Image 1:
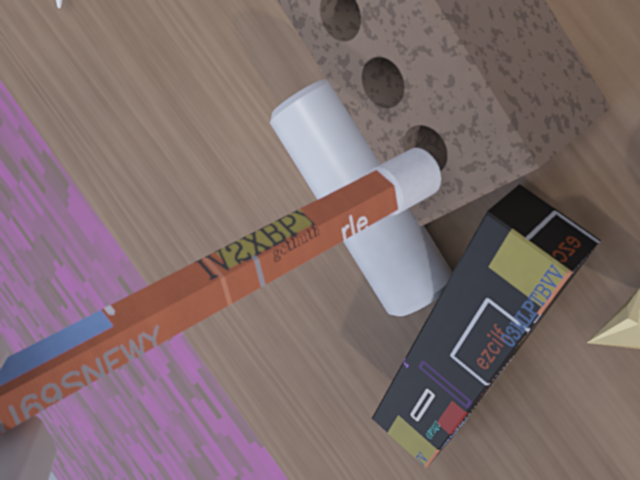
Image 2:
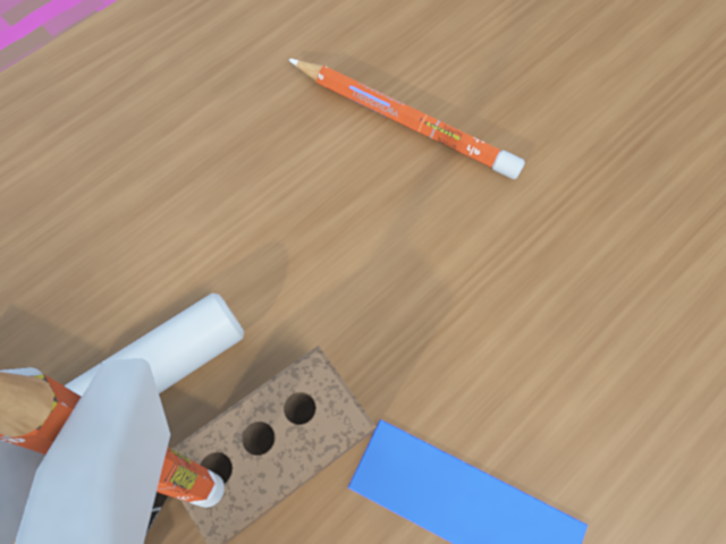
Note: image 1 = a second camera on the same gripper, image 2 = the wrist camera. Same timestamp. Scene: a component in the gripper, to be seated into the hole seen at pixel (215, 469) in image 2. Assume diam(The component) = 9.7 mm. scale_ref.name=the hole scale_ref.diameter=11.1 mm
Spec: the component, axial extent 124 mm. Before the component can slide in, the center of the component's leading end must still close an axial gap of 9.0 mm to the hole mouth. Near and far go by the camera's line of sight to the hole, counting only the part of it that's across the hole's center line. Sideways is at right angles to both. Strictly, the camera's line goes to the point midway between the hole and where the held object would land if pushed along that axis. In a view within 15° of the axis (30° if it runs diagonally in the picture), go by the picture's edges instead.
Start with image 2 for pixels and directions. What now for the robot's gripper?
Swing the component's back end 8° toward the bottom of the picture, pivoting on its leading end. Shift the component 6.0 mm toward the top of the picture. Then slide it straight in.
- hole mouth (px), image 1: (424, 150)
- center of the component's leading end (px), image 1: (425, 169)
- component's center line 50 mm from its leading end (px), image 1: (213, 283)
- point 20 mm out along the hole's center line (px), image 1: (366, 188)
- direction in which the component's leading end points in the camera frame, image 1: [0.75, -0.41, 0.53]
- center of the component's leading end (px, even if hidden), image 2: (208, 490)
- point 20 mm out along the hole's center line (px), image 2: (199, 470)
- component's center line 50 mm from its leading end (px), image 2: (155, 466)
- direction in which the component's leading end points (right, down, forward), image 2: [-0.01, 0.45, 0.89]
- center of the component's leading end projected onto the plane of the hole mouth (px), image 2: (215, 489)
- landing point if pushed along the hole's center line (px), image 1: (449, 153)
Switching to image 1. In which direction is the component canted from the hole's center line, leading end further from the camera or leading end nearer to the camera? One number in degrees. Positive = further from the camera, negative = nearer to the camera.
-7
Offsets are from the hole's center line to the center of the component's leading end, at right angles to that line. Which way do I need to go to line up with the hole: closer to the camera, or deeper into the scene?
Deeper into the scene.
